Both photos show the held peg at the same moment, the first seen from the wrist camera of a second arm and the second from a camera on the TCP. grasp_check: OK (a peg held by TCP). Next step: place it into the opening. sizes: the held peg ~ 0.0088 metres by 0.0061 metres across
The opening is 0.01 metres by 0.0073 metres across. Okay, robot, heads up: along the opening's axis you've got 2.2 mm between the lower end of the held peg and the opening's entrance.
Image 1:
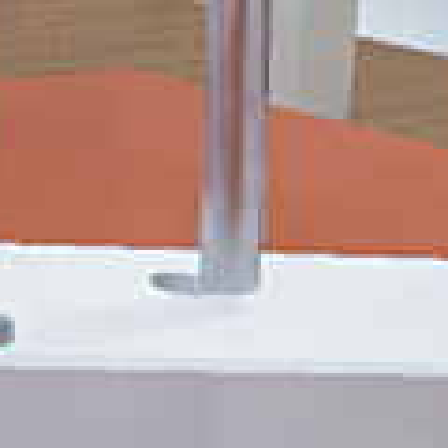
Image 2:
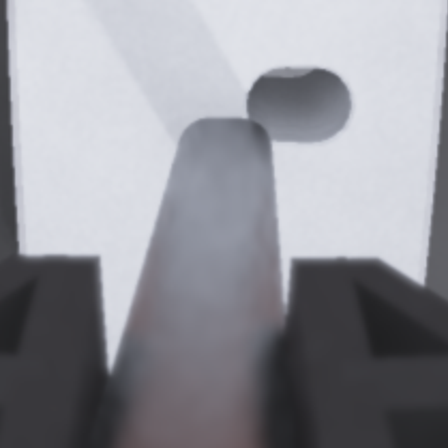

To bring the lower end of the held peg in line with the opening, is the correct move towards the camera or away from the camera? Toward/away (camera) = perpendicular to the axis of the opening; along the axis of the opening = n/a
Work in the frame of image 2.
towards
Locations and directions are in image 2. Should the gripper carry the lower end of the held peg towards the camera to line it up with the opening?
yes
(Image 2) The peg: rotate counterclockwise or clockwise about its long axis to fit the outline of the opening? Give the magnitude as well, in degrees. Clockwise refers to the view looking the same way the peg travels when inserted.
0°
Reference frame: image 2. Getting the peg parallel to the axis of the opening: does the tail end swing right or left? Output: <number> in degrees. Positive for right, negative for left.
1
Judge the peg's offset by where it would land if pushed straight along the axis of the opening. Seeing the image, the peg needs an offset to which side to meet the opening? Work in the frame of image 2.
The right
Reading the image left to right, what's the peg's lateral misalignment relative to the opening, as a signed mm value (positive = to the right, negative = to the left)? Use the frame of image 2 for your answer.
-7.4 mm
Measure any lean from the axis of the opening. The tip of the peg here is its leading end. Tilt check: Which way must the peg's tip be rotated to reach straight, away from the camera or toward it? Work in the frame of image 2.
The tip must be rotated 4° toward the camera.
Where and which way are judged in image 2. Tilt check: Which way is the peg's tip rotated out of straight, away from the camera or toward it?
The tip is rotated 4° away from the camera.
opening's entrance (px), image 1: (183, 282)
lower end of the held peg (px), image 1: (229, 281)
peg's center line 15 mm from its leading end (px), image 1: (234, 147)
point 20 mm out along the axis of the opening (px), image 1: (200, 105)
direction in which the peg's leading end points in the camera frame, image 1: [-0.05, 0.97, 0.25]
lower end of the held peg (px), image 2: (225, 149)
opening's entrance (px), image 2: (299, 106)
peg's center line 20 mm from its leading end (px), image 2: (217, 221)
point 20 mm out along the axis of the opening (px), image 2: (321, 183)
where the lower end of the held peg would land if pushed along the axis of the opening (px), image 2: (225, 142)
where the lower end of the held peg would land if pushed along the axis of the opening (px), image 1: (227, 301)
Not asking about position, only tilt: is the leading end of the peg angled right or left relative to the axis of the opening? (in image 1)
right
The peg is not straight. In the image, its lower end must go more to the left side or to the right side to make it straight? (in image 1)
left
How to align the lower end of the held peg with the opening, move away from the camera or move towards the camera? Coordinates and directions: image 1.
away
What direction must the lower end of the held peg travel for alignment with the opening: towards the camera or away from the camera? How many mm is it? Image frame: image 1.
6.0 mm away
